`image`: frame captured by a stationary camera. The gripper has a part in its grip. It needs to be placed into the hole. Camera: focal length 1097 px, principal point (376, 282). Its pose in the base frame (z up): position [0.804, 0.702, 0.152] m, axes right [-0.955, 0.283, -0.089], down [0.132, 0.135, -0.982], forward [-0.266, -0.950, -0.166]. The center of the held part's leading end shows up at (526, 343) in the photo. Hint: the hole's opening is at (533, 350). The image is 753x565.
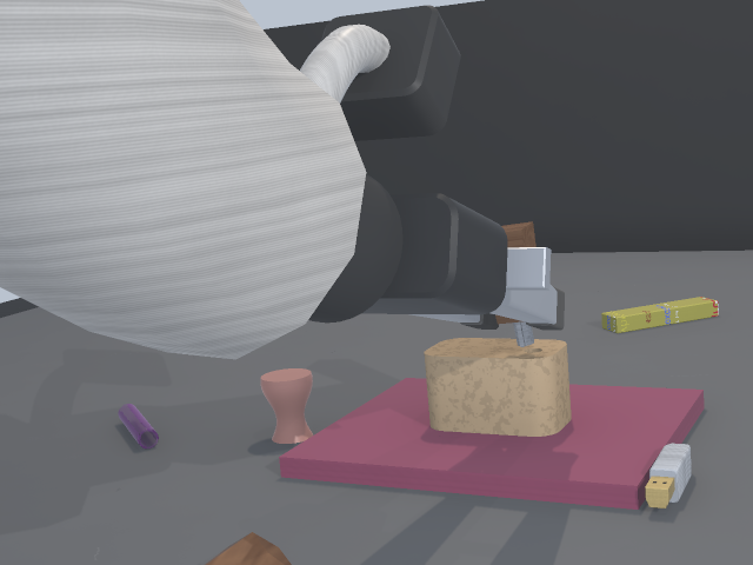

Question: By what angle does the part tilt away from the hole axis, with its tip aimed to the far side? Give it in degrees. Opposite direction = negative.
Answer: 2
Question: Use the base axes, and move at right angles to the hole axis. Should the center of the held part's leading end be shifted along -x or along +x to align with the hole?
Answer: -x
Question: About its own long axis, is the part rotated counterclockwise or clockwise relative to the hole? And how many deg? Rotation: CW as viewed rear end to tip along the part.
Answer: Can't tell exactly from this view: somewhere between 14° clockwise and 14° counterclockwise. I'd look again from closer, or from another side.
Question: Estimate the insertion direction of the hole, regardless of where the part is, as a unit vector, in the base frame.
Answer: [0.00, 0.00, -1.00]
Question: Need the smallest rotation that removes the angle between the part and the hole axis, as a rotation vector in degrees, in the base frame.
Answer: [-1, -7, 0]
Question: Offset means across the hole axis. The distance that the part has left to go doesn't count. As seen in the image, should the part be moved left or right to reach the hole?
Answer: Right
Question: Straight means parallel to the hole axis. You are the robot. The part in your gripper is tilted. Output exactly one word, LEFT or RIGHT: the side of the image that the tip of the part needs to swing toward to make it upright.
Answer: LEFT
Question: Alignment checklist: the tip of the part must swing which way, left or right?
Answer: left
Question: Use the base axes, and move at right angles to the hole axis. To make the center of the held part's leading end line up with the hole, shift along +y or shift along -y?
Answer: -y
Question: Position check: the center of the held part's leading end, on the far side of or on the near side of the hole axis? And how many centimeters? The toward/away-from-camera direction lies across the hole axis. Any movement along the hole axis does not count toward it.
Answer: 0.7 cm to the near side
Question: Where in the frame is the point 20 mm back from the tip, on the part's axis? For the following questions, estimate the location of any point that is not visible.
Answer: (516, 297)
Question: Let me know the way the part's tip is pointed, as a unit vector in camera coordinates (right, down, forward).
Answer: [0.21, 0.96, 0.18]
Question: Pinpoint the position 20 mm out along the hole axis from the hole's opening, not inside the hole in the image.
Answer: (530, 303)
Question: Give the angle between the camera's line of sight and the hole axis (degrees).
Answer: 76
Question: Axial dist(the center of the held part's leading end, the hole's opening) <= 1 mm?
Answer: no
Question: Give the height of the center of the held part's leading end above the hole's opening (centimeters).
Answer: 0.5
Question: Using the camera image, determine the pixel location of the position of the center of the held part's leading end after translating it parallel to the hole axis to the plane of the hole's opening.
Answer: (526, 354)
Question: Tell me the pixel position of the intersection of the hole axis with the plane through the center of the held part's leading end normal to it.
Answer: (532, 339)
